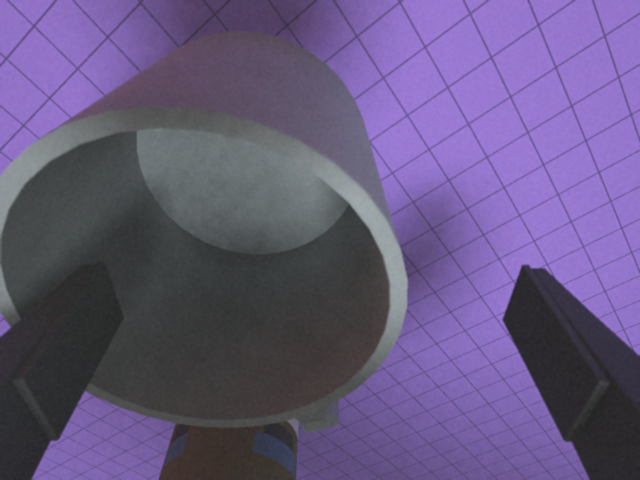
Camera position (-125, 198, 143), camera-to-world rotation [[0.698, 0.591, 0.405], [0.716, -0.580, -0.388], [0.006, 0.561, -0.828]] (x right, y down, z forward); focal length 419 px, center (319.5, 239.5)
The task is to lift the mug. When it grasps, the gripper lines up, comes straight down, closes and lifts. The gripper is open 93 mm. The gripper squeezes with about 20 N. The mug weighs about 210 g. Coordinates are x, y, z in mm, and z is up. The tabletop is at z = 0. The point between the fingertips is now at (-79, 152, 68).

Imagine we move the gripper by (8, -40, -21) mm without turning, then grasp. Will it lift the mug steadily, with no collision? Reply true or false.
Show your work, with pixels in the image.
Open fingertips: (99, 328) and (389, 329)
Their height above the table: 47 mm
Way in: clear.
The fingers overlap it by 31 mm from their tips.
Width at the pads: 60 mm
Once gripped, the pads press on it head-on.
Weight: about 210 g
Center of mass: (246, 218), 32 mm horizontally from the middle of where it's gripped
The pads can hold that.
Answer: true

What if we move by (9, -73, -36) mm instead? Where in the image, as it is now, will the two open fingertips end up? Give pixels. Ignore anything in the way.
(73, 344) and (316, 345)

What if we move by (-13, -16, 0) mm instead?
(29, 296) and (421, 298)

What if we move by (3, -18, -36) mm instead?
(140, 252) and (426, 254)

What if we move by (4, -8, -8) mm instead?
(127, 294) and (480, 296)
